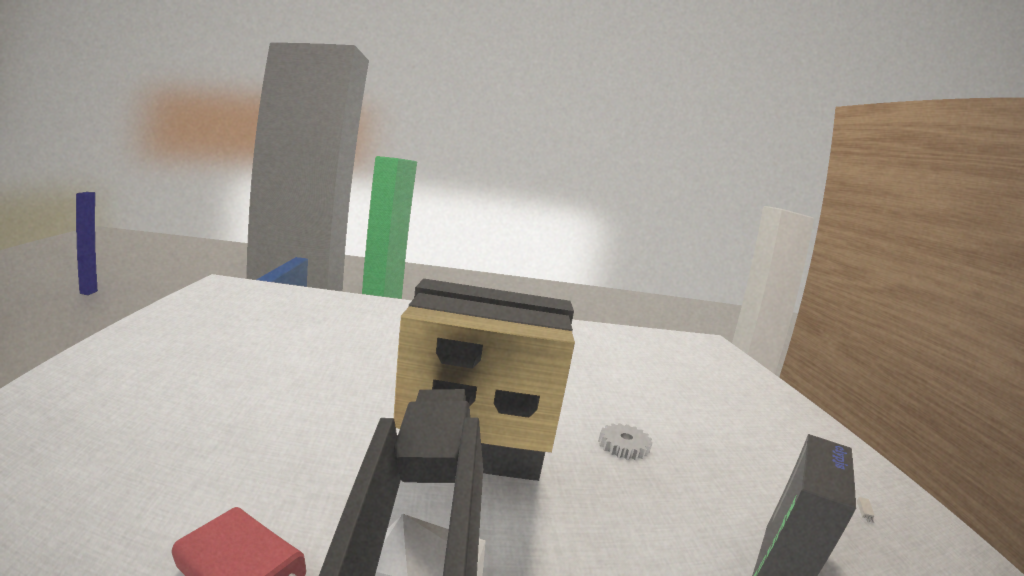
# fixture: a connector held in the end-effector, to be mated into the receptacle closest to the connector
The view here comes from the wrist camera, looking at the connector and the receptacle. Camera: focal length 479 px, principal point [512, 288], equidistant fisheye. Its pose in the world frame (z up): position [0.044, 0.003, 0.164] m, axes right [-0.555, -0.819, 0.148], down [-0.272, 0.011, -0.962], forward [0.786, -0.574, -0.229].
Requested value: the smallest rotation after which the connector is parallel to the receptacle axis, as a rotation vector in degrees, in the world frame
[3, 4, -3]
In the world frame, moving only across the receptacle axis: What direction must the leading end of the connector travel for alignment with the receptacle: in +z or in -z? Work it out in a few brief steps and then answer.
Move right ≈ 3.5 mm, along [-0.57, -0.80, -0.19]
Move away from the camera ≈ 1.8 mm, along [0.11, 0.16, -0.98]
z: 3.5 × -0.19 + 1.8 × -0.98 = -2.4 mm
Answer: -z
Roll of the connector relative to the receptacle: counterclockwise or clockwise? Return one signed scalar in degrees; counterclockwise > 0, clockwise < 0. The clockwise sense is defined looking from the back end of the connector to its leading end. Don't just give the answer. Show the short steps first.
Across its leading end, its midline runs from [420, 400] to [465, 400]
Matched to the receptacle, that would run from [420, 397] to [465, 403]
So it's rolled about 10° counterclockwise
Answer: +10
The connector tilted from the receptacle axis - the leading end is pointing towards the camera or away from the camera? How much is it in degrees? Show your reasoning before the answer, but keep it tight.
Leading end at [443, 400]
30 mm back along its center line: [433, 443]
If it were straight, that would be at [430, 437]
The difference has a component of 4.7 px away from the camera
At about 2.28 px/mm, that's 4.7 / 2.28 = 2.1 mm
Its back end leans asin(2.1 / 30) = 4° that way, so its leading end points towards the camera
Answer: Towards, 4°
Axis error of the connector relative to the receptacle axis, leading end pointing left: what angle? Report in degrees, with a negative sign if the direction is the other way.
+4
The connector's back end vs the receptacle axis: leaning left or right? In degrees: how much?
Right, 4°
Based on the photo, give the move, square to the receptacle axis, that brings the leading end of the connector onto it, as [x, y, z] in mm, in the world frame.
[-1.8, -2.5, -2.4]
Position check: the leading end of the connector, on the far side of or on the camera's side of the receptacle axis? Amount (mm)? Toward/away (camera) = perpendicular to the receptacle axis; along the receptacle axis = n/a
Camera's side, 1.8 mm
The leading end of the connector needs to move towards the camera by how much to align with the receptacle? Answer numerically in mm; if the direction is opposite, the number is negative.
-1.8
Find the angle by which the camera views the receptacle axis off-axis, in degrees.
27°
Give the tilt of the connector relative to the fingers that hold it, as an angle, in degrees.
0°
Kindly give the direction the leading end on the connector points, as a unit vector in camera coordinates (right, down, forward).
[-0.01, -0.31, 0.95]
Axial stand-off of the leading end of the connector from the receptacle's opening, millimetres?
11.6 mm
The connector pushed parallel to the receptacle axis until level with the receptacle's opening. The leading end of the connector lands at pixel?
[447, 388]
